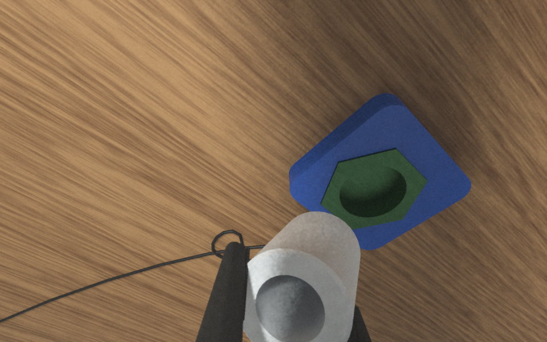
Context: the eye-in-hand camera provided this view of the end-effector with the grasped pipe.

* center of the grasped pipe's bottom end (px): [318, 251]
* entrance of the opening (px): [372, 193]
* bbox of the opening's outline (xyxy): [339, 166, 406, 217]
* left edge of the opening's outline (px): [340, 201]
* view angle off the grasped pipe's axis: 22 degrees
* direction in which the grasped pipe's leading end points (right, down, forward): [0.31, -0.09, 0.95]
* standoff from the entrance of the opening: 45.6 mm
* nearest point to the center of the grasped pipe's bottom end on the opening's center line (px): [396, 252]
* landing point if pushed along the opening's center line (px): [309, 192]

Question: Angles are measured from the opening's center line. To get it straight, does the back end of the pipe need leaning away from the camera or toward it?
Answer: Away from the camera

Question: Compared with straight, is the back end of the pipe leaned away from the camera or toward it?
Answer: Toward the camera

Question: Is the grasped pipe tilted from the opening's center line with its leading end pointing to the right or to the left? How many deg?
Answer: right, 8 degrees

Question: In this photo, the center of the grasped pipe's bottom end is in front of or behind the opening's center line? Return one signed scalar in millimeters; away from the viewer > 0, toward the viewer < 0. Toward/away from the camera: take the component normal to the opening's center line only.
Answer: -13.0

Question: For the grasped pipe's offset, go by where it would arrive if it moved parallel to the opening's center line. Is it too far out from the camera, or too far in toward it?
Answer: Too far in toward the camera, 13.0 mm.

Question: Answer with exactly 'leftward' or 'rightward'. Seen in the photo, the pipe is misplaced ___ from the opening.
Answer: leftward

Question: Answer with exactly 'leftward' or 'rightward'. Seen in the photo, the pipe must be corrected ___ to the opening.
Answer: rightward
